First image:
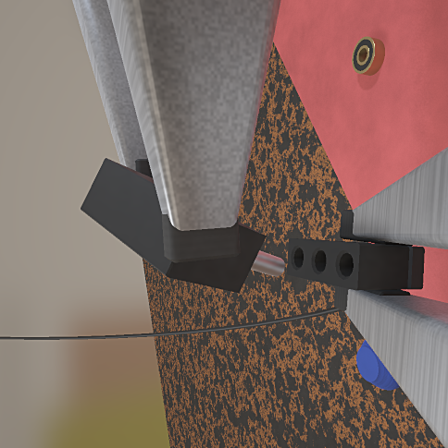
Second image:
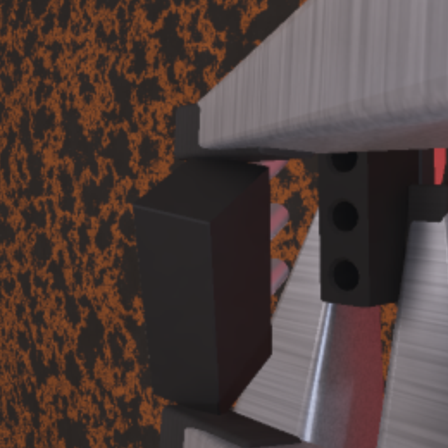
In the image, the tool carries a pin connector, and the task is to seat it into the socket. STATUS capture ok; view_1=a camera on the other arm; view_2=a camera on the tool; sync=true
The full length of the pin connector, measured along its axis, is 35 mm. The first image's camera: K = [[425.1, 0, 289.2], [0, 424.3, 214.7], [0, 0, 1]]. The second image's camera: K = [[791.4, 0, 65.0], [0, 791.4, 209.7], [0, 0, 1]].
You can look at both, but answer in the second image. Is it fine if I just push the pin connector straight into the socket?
No. Swing the pin connector's tail end 25° up in the image and 11° farther from the camera, pivoting on its leading end. Roll it 16° counterclockwise, as seen from its tail end. Shift the pin connector 1 mm down in the image and 3 mm farther from the camera. Then slide it straight in.
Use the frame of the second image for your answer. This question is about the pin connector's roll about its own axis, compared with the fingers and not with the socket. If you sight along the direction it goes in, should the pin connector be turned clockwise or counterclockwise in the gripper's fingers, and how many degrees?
Counterclockwise, 11 degrees
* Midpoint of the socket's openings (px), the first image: (318, 260)
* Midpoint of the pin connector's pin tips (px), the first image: (245, 248)
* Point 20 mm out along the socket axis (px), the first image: (254, 259)
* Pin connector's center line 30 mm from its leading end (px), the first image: (152, 216)
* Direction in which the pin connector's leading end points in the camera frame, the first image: [0.56, 0.29, 0.78]
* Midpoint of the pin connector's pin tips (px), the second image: (276, 214)
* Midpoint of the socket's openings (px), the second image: (342, 216)
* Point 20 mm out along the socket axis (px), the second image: (274, 222)
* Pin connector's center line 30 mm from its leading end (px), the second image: (194, 299)
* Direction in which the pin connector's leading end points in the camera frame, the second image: [0.61, -0.45, 0.65]
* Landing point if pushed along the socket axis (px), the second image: (353, 208)
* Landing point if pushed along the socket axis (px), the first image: (315, 251)
